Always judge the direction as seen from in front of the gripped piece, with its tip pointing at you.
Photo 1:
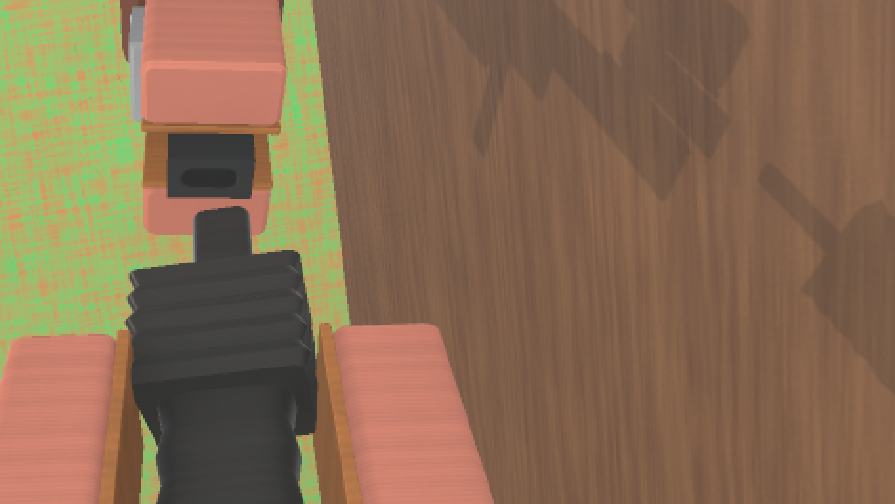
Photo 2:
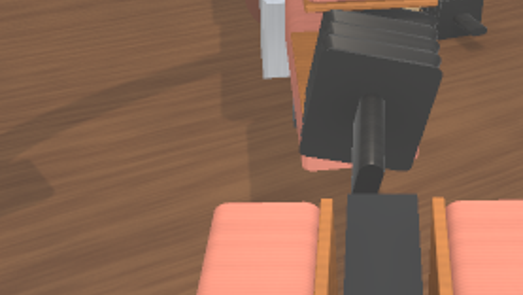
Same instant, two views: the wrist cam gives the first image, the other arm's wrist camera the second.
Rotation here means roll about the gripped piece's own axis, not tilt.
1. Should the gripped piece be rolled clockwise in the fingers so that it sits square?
No
